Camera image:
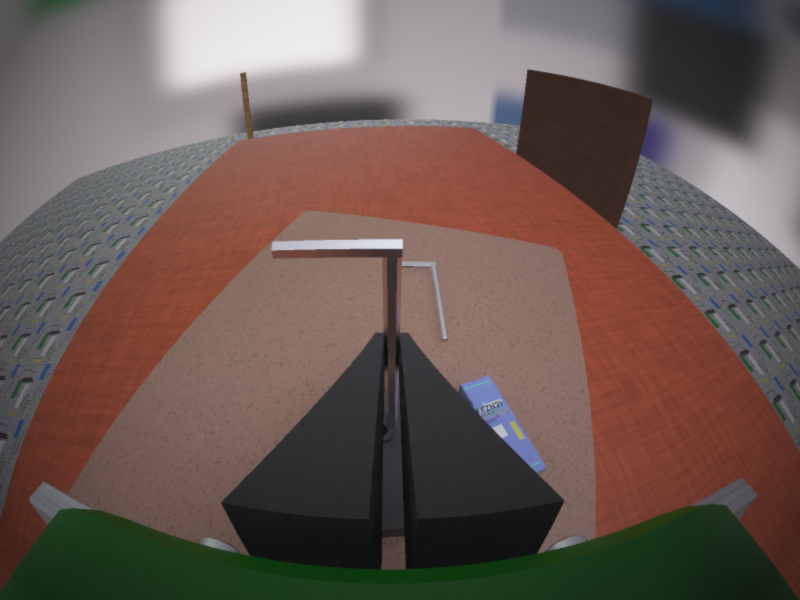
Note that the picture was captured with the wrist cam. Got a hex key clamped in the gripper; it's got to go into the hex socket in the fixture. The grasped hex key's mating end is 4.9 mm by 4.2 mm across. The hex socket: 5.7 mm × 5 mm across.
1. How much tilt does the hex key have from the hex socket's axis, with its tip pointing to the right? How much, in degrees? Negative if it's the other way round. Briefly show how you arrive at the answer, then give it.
Tip at (391, 425)
50 mm back along its center line: (391, 346)
If it were straight, that would be at (391, 347)
The difference has a component of 0.3 px to the right
At about 3.26 px/mm, that's 0.3 / 3.26 = 0.1 mm
Its tail end leans asin(0.1 / 50) = 0° that way
Final answer: 0

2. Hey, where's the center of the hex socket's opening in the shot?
(381, 429)

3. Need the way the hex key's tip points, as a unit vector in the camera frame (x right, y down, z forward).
[-0.02, 0.77, 0.64]

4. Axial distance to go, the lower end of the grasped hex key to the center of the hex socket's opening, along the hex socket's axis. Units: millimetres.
6.5 mm

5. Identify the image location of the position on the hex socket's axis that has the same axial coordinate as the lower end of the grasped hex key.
(381, 422)

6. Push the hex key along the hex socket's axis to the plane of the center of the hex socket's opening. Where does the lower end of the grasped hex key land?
(391, 432)
